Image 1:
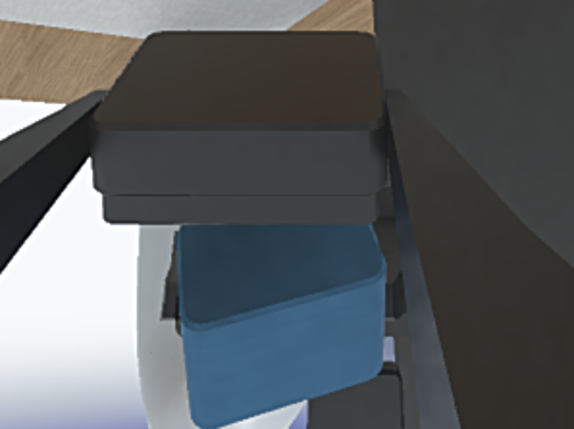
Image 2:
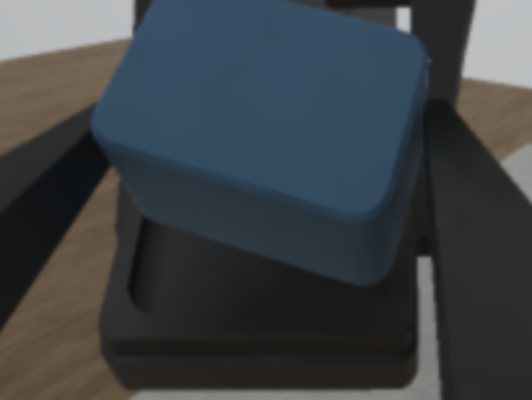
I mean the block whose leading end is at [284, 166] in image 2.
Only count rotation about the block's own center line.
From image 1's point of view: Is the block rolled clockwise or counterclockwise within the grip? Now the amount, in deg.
Counterclockwise, 16°
